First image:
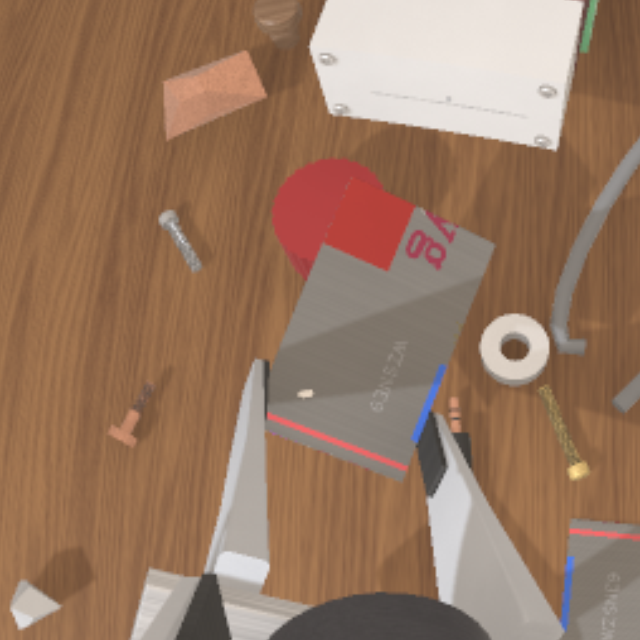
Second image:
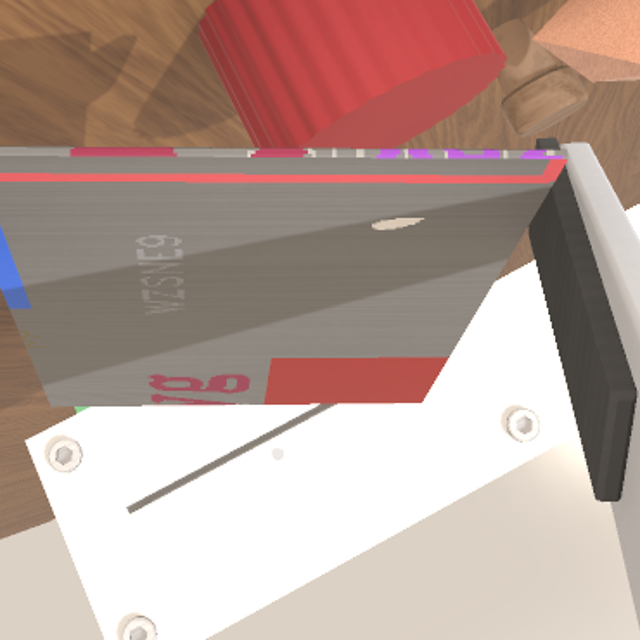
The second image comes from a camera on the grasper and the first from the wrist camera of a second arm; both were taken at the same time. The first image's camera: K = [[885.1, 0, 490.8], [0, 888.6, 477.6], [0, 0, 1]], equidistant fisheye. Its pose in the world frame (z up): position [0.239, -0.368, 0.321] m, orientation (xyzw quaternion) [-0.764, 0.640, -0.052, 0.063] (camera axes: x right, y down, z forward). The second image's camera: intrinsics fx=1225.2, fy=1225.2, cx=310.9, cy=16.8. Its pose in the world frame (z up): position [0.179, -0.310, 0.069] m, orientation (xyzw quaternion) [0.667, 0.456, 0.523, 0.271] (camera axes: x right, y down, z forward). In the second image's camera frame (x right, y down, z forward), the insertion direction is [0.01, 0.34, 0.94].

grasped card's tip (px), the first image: x=425, y=210
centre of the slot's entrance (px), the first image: x=448, y=103
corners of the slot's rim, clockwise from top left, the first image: x=374, y=92, x=524, y=115, x=524, y=117, x=375, y=94
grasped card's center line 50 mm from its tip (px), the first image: x=367, y=349
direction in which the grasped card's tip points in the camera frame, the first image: [0.36, -0.93, 0.01]
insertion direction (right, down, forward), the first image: [0.20, -0.97, 0.16]
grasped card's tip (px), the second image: x=238, y=402
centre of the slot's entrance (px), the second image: x=269, y=435
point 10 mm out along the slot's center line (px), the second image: x=267, y=434
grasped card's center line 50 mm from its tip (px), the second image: x=249, y=289
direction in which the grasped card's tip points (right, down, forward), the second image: [-0.07, 0.52, 0.85]
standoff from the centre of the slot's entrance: 39.7 mm
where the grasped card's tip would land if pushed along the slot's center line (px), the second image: x=253, y=411
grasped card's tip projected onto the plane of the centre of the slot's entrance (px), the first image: x=451, y=111
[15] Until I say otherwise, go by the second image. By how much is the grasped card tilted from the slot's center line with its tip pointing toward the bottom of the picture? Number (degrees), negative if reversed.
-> 12
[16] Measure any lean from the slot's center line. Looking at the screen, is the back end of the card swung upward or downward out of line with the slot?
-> upward
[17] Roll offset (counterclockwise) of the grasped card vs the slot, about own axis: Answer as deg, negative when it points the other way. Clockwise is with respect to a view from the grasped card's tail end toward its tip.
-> -26
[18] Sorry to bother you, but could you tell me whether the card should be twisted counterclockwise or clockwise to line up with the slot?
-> Counterclockwise
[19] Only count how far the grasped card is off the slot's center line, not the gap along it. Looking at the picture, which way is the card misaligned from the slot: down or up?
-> Up
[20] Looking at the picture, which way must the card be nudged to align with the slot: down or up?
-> Down
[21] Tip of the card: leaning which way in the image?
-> Left
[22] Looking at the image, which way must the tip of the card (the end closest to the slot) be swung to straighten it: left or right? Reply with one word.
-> right
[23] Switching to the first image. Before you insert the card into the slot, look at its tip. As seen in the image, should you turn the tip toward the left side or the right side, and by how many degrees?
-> The left side, 8 degrees
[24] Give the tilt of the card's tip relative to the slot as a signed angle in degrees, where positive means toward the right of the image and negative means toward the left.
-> +8°
